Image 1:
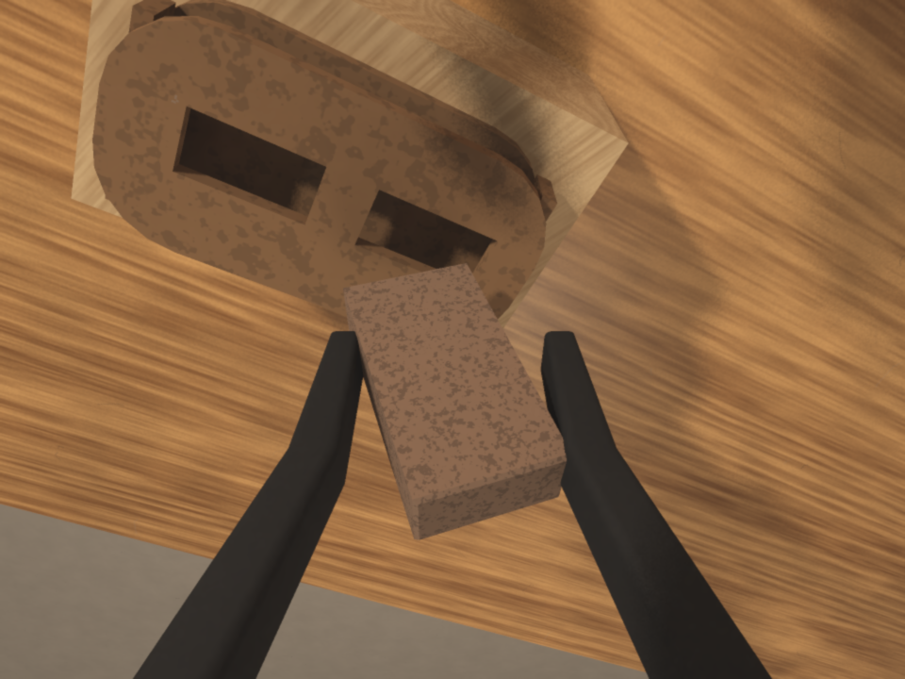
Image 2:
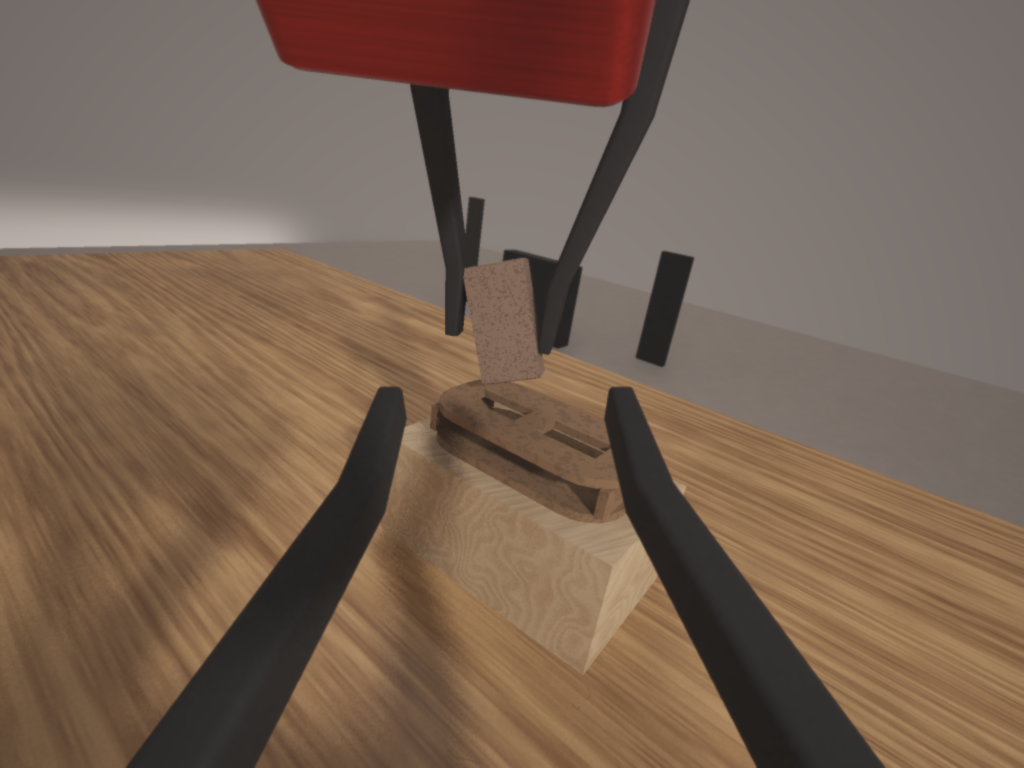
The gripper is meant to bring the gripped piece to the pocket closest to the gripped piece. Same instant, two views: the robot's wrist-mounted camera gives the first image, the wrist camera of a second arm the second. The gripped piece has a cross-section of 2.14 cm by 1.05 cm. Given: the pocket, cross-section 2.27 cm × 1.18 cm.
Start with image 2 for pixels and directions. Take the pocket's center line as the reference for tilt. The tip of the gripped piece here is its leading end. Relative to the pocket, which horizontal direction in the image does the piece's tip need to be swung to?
Left
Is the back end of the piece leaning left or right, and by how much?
Left, 17.3°
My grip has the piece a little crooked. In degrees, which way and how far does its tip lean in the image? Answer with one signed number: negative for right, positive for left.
-17.3°
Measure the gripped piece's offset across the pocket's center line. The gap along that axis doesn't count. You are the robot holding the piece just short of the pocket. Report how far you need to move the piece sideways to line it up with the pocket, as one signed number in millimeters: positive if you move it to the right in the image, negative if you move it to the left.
-4.1 mm
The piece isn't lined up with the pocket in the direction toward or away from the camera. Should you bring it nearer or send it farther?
Nearer
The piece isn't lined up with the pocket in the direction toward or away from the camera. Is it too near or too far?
Too far
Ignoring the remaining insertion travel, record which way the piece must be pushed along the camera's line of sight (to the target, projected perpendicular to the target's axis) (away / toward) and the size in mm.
Toward, 5.0 mm
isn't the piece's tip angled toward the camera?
yes
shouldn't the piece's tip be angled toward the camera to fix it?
no
